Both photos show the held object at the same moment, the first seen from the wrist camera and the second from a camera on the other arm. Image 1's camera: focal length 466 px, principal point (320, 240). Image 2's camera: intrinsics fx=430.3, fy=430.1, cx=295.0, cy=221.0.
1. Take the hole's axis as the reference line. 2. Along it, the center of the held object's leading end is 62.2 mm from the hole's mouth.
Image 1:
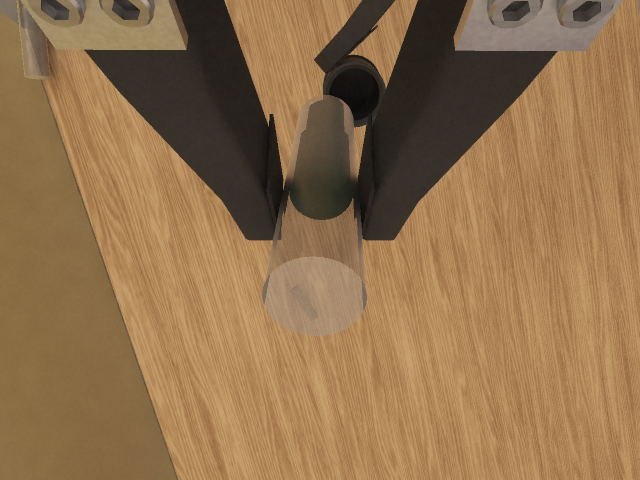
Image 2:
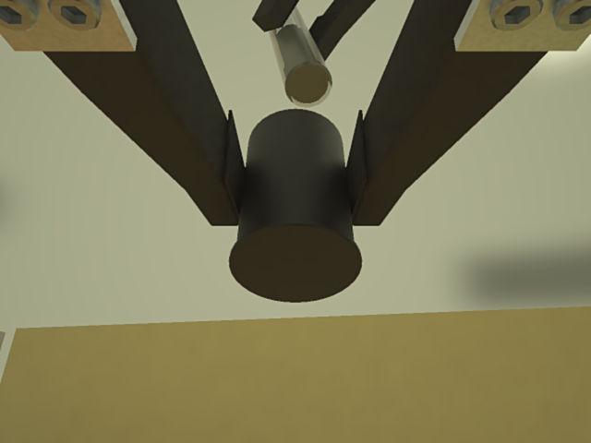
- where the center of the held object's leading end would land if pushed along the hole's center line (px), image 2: (312, 174)
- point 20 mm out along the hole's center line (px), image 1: (355, 100)
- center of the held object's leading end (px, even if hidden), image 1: (325, 122)
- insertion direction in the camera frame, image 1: [0.04, -0.40, 0.91]
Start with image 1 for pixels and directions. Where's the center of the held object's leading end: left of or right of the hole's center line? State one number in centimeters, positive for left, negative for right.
1.35
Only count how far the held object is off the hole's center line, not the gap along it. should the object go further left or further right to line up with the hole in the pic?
further right
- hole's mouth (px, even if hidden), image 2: (295, 148)
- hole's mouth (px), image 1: (354, 95)
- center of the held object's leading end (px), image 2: (308, 86)
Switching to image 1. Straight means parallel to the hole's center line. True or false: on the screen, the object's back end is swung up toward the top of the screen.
False
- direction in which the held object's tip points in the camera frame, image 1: [0.03, -0.56, 0.83]
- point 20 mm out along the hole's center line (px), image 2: (295, 115)
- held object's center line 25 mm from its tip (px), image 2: (301, 65)
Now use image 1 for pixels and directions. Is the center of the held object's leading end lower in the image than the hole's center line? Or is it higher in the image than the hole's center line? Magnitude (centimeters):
0.34 cm lower
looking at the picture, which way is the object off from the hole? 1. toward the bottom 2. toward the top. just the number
1
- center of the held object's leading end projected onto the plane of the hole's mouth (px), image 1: (328, 102)
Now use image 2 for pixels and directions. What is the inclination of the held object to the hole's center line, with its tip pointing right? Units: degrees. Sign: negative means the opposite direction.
8.3
